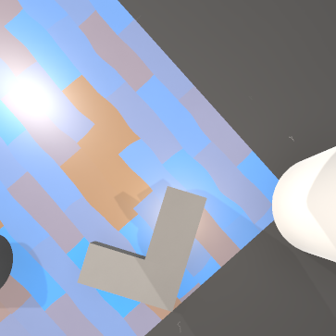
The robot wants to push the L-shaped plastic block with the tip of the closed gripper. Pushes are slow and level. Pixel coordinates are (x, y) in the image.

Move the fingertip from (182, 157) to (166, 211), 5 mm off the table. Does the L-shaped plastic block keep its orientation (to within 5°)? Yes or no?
Yes
